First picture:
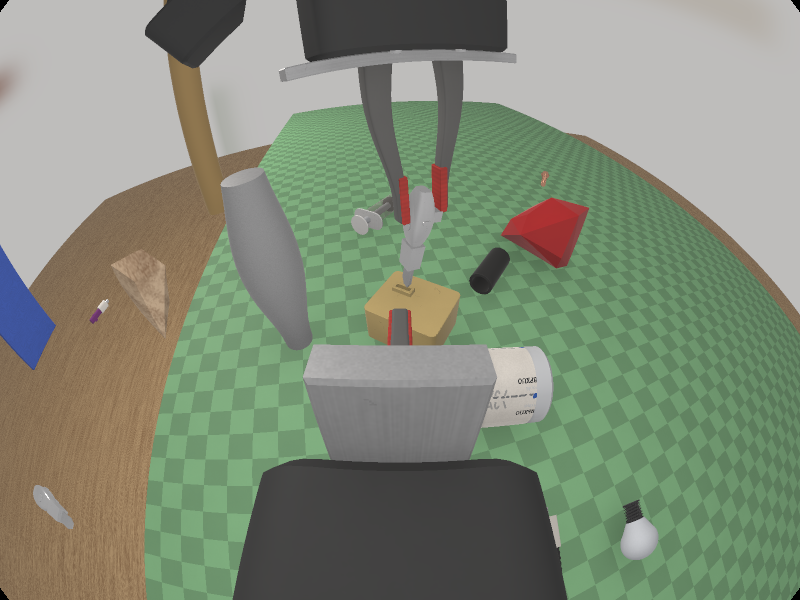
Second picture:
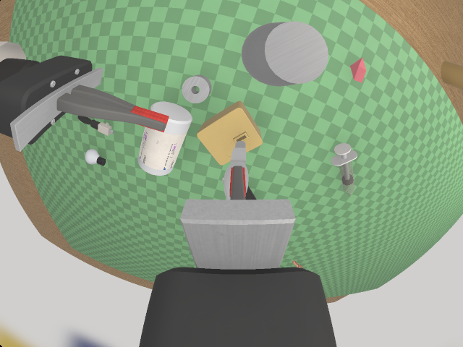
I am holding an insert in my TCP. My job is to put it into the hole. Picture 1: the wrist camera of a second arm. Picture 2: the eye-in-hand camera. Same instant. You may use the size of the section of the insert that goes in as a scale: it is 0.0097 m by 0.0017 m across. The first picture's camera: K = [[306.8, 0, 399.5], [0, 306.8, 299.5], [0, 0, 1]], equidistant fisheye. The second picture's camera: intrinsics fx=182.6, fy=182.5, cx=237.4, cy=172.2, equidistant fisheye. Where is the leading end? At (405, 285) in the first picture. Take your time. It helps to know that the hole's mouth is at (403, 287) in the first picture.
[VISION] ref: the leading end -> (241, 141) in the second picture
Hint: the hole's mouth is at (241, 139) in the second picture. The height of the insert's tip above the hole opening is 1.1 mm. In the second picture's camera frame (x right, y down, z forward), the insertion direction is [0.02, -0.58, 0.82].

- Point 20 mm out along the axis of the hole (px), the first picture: (403, 265)
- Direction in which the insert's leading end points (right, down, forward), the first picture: [-0.12, 0.71, 0.69]
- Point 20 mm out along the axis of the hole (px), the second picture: (240, 148)
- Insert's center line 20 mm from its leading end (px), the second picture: (239, 153)
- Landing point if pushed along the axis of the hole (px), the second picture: (241, 140)
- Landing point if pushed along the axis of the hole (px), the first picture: (405, 286)

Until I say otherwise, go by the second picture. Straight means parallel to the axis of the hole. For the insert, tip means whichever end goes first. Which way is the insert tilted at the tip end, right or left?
Right

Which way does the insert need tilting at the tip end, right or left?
Left

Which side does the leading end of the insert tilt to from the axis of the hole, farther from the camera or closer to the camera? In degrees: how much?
8 degrees closer

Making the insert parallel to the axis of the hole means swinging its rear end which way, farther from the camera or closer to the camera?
Closer

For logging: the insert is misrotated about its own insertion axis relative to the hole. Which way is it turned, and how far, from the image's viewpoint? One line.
clockwise 32 degrees

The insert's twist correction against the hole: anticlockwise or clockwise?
The twist correction is anticlockwise.

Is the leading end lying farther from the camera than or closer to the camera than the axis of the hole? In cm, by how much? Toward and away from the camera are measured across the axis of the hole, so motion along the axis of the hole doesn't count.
0.2 cm farther

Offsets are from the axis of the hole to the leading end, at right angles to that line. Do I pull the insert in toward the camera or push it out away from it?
Pull it in toward the camera, 2 mm.

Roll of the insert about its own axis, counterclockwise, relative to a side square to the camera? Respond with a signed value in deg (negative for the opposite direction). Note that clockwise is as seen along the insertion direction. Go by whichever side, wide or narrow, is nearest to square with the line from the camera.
+6

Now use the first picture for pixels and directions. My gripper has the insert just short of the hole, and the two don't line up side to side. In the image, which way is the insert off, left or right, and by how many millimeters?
Right, 2 mm

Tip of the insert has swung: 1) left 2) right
1

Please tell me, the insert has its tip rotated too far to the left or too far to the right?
Too far to the left.
